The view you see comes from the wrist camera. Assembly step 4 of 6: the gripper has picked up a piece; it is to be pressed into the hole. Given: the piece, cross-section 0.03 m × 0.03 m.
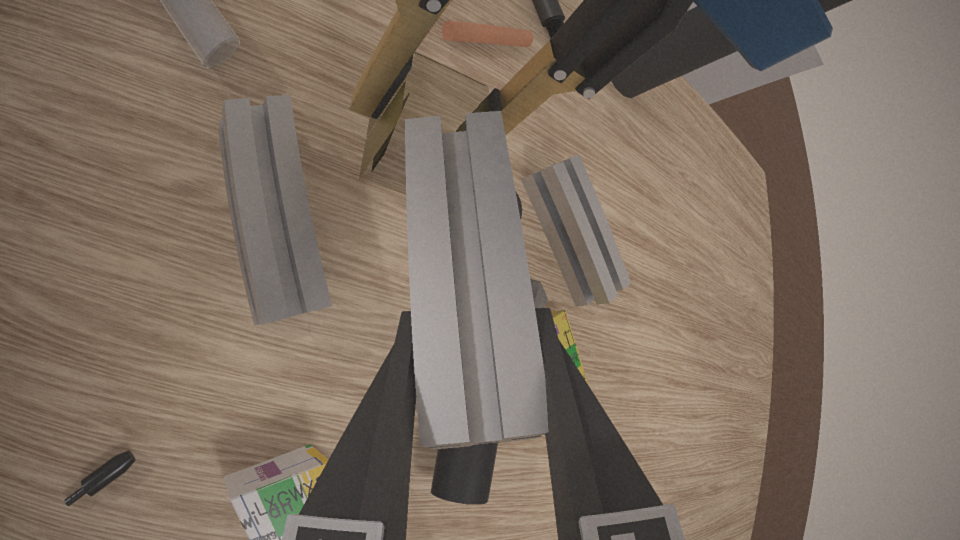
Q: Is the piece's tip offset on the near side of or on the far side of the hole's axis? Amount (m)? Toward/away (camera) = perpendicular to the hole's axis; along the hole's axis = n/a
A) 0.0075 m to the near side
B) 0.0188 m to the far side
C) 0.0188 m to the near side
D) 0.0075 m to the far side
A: C
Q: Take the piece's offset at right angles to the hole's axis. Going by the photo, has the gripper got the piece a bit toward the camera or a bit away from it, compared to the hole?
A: A bit toward the camera, 18.8 mm.
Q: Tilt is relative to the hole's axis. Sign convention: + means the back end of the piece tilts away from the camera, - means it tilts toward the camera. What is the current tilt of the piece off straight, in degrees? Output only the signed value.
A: +3
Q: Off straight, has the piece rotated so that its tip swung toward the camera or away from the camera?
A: Toward the camera
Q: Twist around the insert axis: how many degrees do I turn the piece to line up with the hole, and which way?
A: 34°, clockwise
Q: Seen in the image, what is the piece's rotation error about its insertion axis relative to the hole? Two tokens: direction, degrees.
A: anticlockwise 34
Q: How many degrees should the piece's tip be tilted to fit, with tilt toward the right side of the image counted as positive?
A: 5°
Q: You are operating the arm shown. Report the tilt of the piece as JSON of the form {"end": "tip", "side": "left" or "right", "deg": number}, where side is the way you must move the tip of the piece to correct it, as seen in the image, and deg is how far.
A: {"end": "tip", "side": "right", "deg": 5}
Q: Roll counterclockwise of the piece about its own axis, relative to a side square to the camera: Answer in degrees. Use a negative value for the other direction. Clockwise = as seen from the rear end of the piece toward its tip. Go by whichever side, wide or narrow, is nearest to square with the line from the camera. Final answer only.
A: -1
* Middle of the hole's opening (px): (423, 167)
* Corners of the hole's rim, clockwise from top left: (405, 128), (479, 158), (438, 200), (370, 177)
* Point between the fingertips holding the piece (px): (475, 317)
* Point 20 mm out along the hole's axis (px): (420, 210)
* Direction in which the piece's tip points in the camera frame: [-0.10, -0.91, 0.40]
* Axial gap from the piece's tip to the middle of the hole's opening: 0.0054 m
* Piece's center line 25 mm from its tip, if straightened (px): (454, 204)
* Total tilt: 5°
